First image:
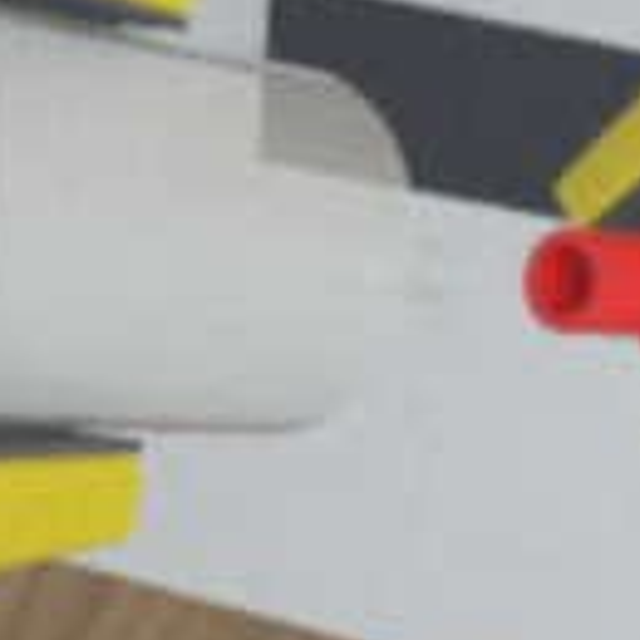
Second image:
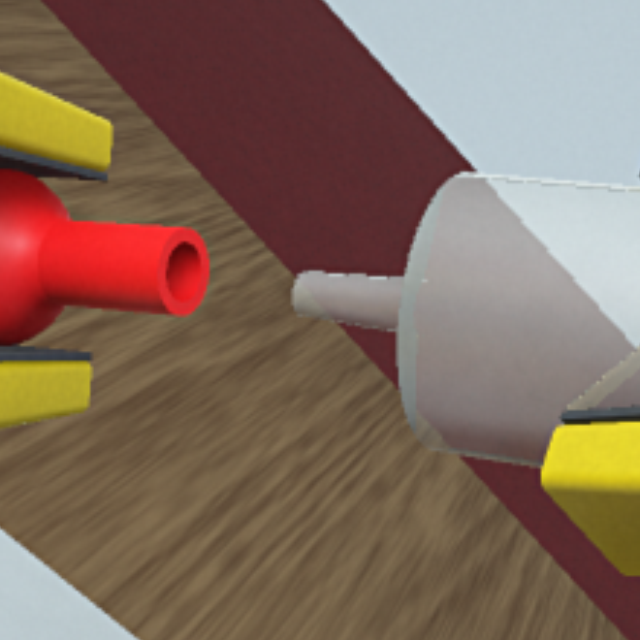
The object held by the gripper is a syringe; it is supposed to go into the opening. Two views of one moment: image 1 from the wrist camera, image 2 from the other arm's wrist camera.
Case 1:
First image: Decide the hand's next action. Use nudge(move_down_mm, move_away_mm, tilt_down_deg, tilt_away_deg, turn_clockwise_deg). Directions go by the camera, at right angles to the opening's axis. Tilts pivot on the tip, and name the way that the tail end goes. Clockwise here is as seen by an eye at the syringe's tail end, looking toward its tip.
nudge(0.0, -1.8, 2, -1, 0)
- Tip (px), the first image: (439, 270)
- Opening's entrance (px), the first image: (564, 280)
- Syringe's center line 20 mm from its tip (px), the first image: (217, 243)
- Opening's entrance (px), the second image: (184, 272)
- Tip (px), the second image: (303, 293)
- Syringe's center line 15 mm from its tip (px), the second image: (457, 312)
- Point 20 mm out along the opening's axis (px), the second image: (382, 287)
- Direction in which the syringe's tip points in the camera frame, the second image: [-0.94, -0.11, 0.32]
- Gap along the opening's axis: 12 mm
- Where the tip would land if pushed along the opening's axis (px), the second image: (192, 284)
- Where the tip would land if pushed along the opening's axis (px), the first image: (545, 278)
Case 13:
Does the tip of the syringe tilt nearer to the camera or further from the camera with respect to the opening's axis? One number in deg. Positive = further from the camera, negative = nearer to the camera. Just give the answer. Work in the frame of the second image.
0
